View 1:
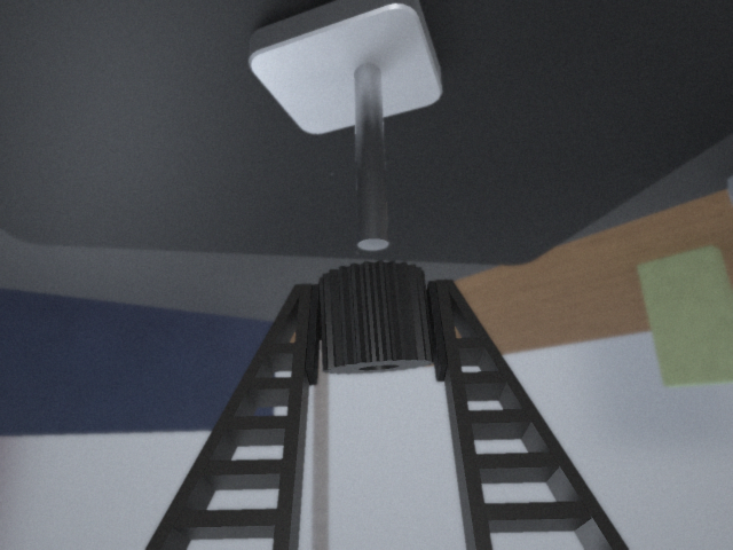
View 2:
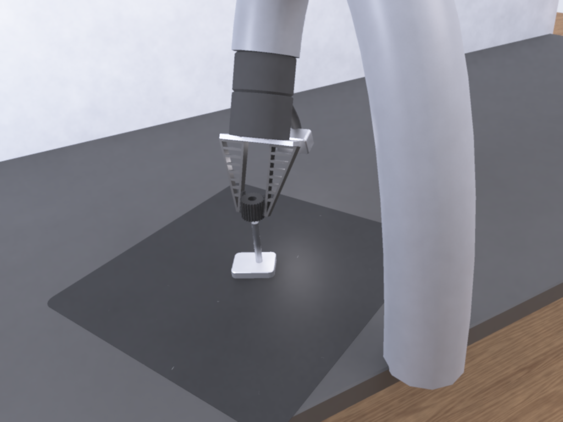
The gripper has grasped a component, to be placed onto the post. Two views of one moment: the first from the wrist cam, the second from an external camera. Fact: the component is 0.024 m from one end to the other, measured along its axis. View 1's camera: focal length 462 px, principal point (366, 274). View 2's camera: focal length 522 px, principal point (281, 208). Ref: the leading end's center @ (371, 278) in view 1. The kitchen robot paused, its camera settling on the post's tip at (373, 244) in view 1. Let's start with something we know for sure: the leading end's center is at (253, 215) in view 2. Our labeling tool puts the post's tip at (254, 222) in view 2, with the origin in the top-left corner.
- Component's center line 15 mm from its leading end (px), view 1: (375, 332)
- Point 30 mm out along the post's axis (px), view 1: (376, 353)
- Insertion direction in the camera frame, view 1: [-0.03, -0.95, 0.31]
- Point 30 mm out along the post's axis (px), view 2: (252, 200)
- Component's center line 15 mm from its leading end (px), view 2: (252, 205)
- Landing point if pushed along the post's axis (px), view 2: (254, 222)
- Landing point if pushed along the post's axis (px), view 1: (370, 245)
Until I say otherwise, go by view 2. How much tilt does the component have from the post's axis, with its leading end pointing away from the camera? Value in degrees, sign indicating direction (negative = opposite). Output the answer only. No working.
2
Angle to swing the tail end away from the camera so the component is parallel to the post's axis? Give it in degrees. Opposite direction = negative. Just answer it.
2
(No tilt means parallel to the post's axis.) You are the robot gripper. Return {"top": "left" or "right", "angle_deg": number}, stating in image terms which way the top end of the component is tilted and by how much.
{"top": "right", "angle_deg": 2}
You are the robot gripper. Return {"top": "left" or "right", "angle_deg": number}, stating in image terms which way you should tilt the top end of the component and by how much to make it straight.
{"top": "left", "angle_deg": 2}
